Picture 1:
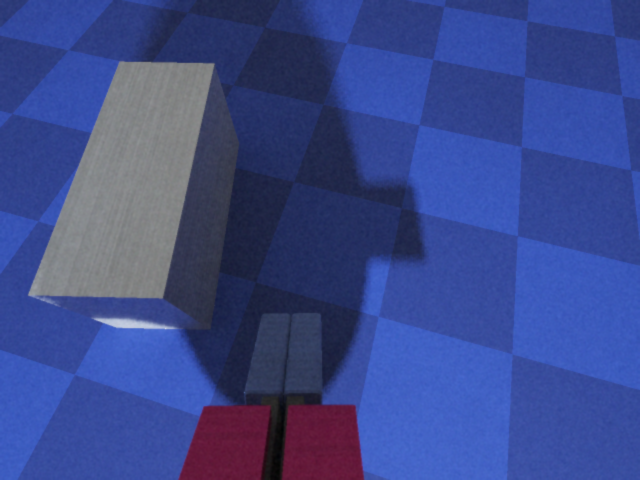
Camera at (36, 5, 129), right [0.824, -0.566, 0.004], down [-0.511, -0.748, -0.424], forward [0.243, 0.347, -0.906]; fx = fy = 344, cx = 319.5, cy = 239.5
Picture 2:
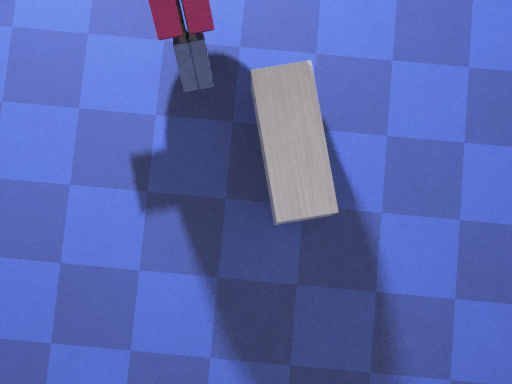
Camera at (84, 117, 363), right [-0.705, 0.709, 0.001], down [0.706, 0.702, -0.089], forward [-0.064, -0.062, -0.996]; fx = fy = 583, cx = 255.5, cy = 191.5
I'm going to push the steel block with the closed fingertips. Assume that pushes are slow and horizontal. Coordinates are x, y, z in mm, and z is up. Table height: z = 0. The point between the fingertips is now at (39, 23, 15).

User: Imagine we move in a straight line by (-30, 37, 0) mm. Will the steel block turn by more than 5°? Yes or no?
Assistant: Yes
